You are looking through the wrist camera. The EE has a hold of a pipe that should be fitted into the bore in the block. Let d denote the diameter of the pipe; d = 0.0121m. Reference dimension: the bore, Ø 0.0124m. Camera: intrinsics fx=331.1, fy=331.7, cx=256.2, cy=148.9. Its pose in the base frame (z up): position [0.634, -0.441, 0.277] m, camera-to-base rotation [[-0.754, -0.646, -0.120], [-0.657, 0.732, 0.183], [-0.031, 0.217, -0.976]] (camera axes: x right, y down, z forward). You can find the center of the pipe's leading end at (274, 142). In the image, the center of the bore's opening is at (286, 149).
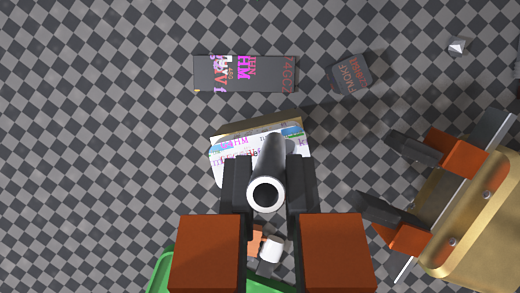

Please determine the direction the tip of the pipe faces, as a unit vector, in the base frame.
[-0.05, -0.03, -1.00]
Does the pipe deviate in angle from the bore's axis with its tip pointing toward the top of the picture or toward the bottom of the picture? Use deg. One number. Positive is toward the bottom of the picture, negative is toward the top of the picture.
+1
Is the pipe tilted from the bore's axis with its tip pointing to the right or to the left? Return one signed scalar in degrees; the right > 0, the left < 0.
+3
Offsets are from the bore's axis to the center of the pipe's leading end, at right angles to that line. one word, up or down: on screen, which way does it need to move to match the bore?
down
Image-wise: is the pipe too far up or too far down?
Too far up
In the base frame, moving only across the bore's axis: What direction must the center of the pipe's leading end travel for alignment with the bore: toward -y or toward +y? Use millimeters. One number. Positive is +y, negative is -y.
0
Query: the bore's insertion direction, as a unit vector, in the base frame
[0.00, 0.00, -1.00]
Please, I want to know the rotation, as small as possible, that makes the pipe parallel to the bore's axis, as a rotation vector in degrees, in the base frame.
[1, -3, 0]
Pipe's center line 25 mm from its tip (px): (273, 151)
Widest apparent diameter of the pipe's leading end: 22 px
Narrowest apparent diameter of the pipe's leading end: 21 px
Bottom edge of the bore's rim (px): (286, 159)
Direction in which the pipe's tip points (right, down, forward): [0.08, -0.20, 0.98]
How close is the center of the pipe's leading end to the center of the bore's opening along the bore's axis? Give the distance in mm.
Hard to tell from nearly end-on: roughly 8 to 29 mm. A look from the side would settle it.
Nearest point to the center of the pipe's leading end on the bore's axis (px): (288, 153)
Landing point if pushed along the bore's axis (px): (274, 138)
